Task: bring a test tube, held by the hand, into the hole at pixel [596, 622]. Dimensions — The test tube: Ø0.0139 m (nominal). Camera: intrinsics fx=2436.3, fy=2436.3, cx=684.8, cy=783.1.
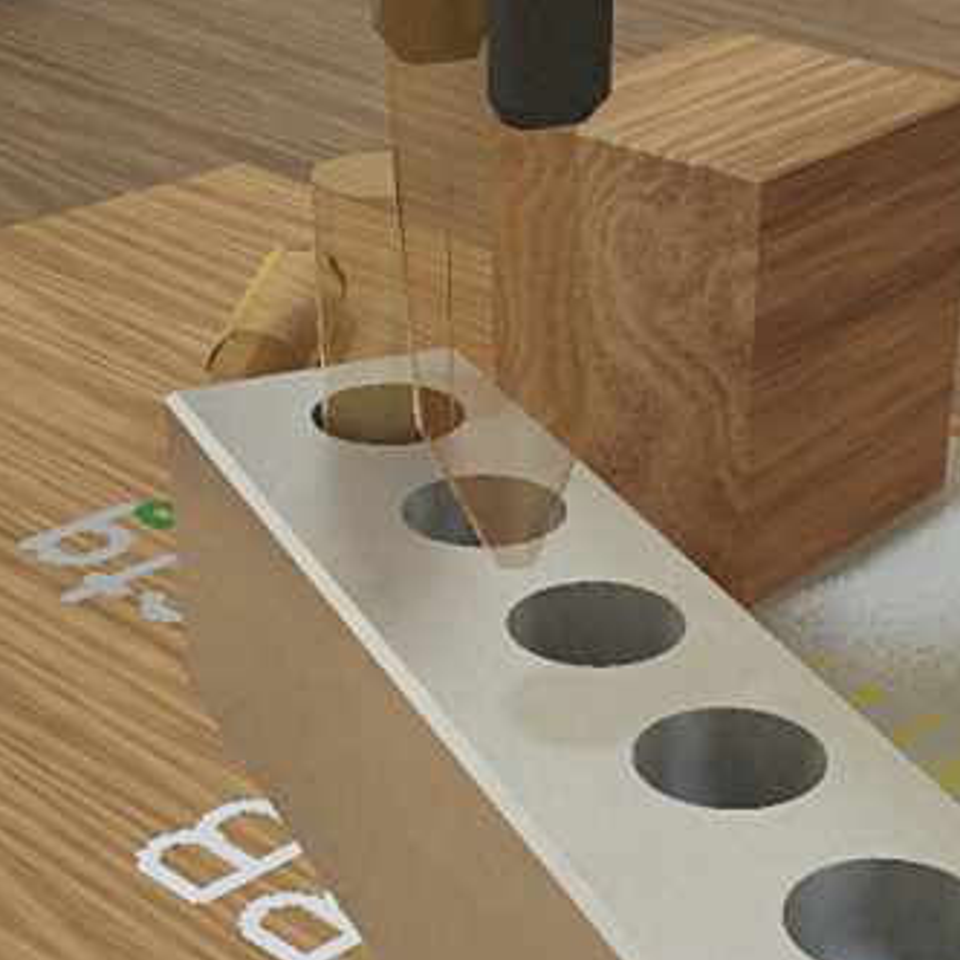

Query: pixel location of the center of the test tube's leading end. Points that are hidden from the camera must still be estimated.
(516, 561)
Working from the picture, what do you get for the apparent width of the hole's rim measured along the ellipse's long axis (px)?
180 px
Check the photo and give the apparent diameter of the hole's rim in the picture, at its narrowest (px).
86 px
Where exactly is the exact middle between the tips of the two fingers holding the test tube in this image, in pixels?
(488, 87)
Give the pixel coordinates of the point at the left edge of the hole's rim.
(506, 622)
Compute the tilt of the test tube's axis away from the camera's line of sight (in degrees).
66.8 degrees
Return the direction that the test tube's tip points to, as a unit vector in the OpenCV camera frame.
[0.04, 0.88, 0.48]
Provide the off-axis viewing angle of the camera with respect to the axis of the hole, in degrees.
61.6 degrees
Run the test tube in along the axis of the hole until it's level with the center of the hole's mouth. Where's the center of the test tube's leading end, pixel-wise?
(517, 727)
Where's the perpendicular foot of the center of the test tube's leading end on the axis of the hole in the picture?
(598, 464)
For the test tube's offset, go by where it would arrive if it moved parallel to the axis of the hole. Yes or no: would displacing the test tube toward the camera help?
No
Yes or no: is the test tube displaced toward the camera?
Yes
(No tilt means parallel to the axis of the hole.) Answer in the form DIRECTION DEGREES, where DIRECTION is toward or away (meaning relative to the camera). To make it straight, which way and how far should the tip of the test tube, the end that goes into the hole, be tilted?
away 3.7
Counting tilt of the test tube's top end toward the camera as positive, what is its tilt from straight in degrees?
-3.7°
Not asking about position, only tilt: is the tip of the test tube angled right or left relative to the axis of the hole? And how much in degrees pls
Right, 3.9 degrees
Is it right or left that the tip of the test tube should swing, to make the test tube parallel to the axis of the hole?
Left
